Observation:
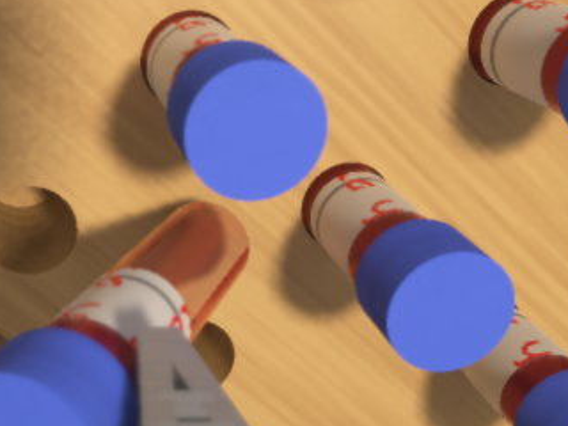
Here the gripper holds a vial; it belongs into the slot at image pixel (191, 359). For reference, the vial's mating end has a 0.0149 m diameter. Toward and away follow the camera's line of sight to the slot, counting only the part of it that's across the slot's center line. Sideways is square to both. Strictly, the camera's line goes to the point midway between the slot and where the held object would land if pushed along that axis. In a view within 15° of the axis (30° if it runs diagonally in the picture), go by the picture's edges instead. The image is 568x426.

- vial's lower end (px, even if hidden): (206,243)
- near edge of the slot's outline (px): (174,324)
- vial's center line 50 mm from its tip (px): (101,360)
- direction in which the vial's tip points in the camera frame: [0.34, -0.26, 0.90]
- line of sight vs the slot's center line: 31.3°
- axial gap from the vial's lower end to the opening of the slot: 7.1 mm
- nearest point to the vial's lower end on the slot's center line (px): (199,379)
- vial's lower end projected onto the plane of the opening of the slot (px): (197,228)
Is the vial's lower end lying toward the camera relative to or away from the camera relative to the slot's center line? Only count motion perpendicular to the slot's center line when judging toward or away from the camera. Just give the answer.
toward
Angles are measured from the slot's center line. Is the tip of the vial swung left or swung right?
It's swung right.
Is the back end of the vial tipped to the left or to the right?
left
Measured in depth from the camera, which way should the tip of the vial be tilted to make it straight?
Toward the camera
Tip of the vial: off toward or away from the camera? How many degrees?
Away, 16.6°
